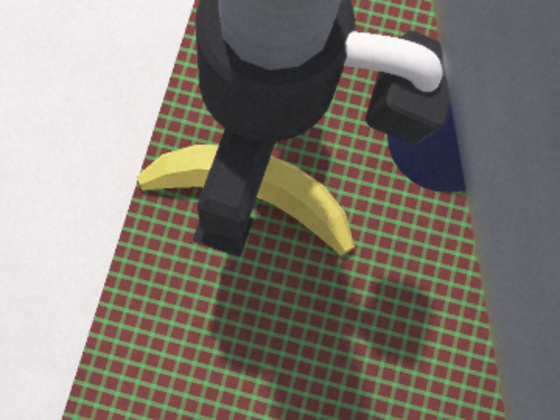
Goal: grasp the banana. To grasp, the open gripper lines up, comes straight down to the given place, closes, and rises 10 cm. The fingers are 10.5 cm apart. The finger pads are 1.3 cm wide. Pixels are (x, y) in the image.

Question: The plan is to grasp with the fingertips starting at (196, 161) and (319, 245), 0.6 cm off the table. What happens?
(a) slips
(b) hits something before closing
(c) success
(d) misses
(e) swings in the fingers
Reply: b
